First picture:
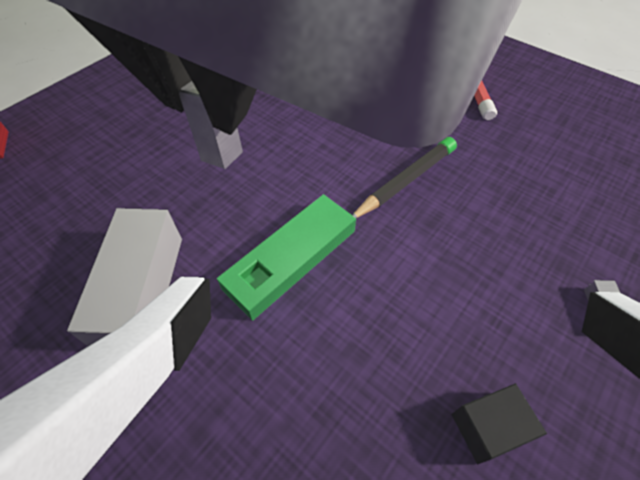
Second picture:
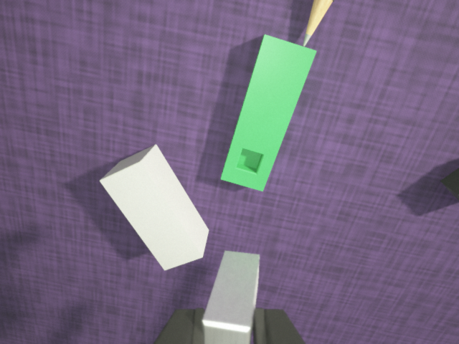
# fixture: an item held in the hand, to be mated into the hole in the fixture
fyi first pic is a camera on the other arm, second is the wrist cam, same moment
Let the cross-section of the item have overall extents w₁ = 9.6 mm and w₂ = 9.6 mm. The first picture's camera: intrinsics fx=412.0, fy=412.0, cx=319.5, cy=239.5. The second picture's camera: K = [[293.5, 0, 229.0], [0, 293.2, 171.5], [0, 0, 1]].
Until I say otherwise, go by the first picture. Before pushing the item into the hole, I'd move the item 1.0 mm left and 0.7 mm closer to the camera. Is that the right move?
Not yet. That move goes the wrong way. Swing the item's tail end 7° closer to the camera, pivoting on its leading end. Roll it 16° clockwise, as seen from its tail end. Shift the item 1.0 mm right and 0.7 mm closer to the camera. Then slide it straight in.
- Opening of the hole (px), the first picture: [255, 274]
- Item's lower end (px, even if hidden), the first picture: [222, 157]
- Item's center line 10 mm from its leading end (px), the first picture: [215, 131]
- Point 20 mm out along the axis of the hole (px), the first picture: [250, 251]
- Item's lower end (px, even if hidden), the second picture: [241, 265]
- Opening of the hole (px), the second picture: [249, 161]
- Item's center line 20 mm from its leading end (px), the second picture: [229, 323]
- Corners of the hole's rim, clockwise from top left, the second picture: [242, 149], [262, 155], [256, 173], [236, 167]
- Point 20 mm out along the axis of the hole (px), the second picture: [248, 178]
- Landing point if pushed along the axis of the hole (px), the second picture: [247, 161]
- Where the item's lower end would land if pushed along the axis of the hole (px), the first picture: [253, 273]
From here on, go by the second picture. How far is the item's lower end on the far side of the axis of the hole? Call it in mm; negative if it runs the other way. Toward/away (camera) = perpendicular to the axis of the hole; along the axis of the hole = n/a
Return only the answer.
0.3
